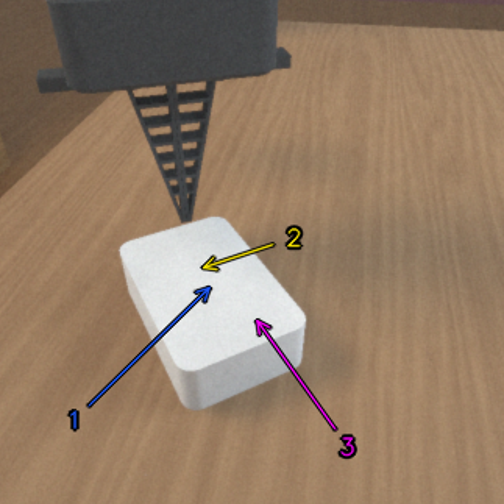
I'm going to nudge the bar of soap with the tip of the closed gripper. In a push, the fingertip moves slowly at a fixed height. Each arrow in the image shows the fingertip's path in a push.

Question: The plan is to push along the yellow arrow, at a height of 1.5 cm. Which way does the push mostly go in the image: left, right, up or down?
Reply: left

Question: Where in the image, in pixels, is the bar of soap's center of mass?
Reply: (206, 300)

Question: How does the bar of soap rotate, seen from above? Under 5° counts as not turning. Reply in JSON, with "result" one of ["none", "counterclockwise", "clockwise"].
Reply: {"result": "counterclockwise"}
